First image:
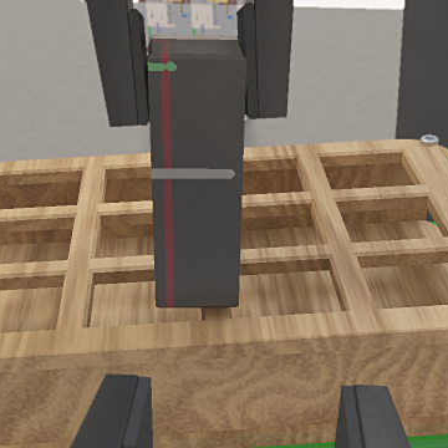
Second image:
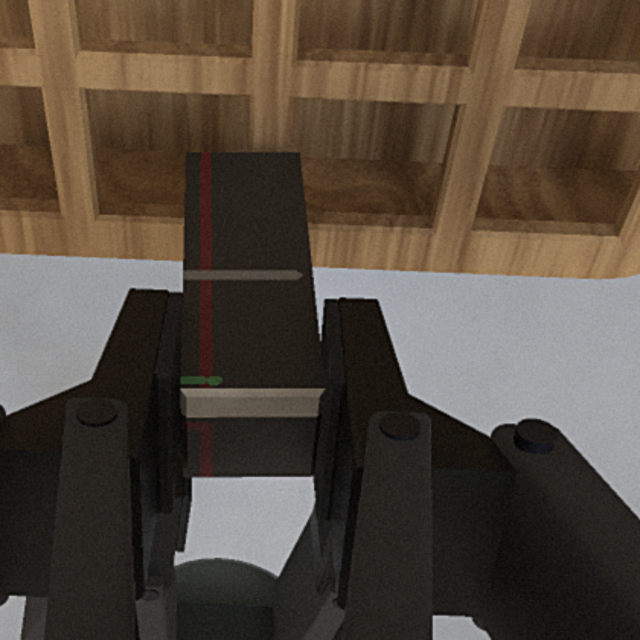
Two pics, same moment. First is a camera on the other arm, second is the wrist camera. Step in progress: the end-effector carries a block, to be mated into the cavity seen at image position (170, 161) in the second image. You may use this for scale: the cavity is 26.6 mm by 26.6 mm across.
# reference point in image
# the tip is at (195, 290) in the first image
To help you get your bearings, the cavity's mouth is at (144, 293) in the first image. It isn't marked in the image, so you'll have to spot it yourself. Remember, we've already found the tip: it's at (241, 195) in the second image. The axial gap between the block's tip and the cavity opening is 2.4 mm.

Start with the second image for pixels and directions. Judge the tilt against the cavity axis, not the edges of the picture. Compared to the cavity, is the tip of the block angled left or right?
Left.

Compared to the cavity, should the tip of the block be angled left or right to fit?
Right.

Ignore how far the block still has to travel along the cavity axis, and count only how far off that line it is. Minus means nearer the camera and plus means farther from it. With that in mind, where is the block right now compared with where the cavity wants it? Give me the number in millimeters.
+3.7 mm

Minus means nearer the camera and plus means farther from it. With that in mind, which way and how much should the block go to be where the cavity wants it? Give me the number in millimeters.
-3.7 mm

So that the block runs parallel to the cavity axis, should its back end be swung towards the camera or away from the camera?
Away

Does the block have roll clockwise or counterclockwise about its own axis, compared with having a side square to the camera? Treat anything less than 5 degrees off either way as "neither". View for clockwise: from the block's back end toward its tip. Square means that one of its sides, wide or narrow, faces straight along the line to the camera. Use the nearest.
neither
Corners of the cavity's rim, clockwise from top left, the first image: (92, 269), (197, 263), (201, 318), (85, 325)
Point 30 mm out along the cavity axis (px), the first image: (130, 171)
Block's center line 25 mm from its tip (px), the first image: (195, 186)
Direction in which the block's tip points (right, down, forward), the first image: [-0.03, 0.81, 0.59]
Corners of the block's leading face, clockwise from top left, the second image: (190, 153), (294, 153), (288, 235), (192, 234)
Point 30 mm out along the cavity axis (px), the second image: (153, 289)
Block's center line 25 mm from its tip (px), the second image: (245, 295)
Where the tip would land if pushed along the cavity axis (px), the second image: (242, 186)
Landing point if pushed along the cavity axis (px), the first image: (196, 299)

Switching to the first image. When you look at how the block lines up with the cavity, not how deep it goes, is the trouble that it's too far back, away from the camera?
No

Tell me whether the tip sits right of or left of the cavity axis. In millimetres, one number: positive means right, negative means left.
12.2

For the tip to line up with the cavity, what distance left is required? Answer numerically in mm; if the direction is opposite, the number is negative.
12.2
